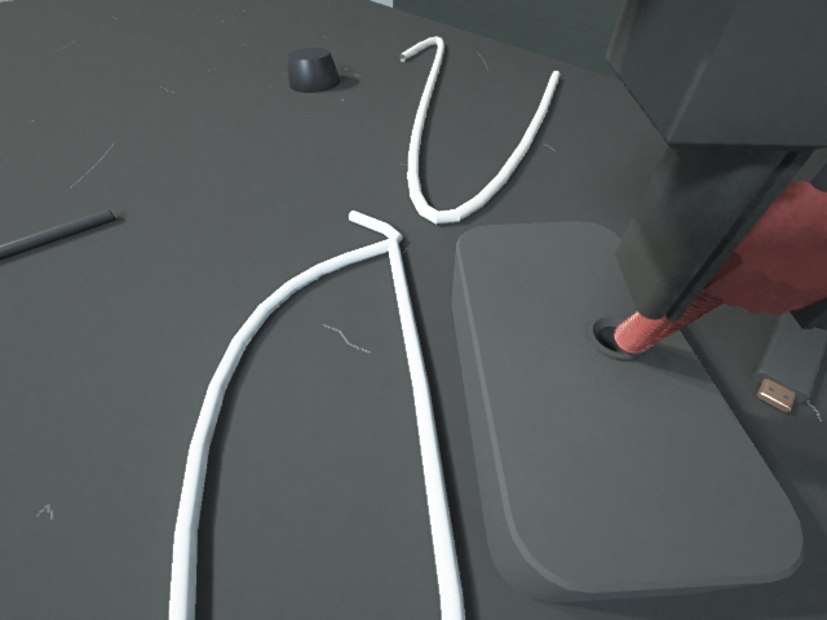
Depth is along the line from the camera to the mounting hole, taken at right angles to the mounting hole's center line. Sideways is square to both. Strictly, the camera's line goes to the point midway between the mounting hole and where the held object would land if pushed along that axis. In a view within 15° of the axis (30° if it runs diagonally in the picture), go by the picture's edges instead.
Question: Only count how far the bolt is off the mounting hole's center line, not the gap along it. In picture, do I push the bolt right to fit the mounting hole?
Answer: No
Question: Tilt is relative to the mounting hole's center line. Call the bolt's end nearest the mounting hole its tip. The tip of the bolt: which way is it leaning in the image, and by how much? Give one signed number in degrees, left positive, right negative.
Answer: 10.5°
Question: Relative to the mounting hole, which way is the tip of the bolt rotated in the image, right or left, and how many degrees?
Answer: Left, 10.5 degrees
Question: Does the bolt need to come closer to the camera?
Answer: No.
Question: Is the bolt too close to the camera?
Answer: Yes.
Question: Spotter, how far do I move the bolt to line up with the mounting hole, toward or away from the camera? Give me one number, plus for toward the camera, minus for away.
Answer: -2.3 mm
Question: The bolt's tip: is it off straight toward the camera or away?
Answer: Away, by 13.3°.
